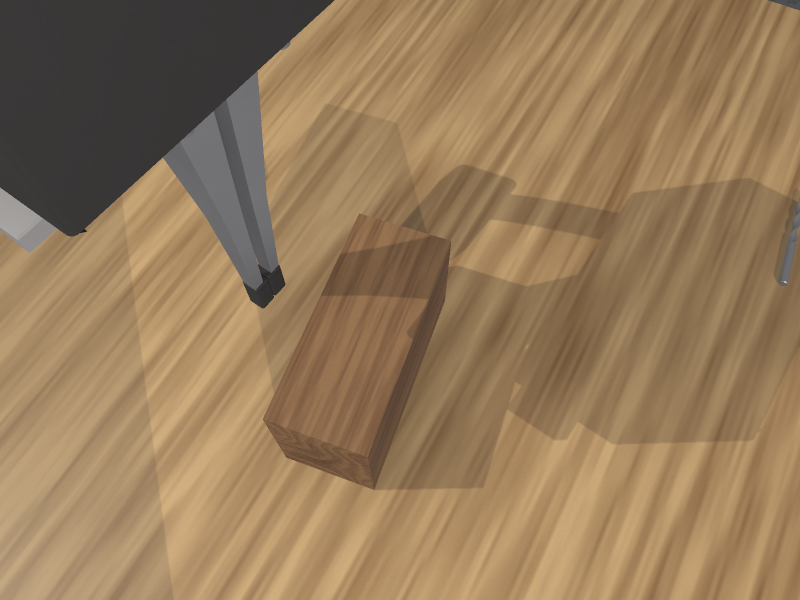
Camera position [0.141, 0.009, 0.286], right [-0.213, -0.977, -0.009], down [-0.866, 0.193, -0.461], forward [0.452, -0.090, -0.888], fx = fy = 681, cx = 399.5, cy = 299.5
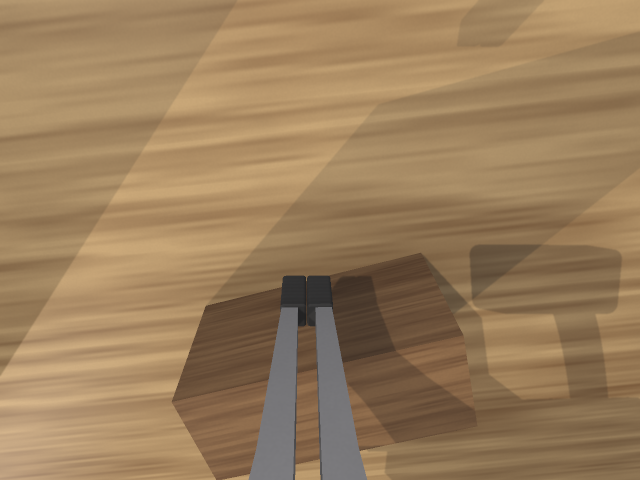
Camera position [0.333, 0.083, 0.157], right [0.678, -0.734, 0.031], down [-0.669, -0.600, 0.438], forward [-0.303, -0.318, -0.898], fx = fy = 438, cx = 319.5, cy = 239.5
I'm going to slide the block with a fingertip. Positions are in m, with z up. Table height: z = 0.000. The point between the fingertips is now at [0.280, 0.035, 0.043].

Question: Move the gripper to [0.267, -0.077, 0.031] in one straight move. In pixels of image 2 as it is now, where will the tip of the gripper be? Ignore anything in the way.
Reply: [484, 441]

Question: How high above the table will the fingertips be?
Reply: 0.031 m

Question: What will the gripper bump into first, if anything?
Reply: The block
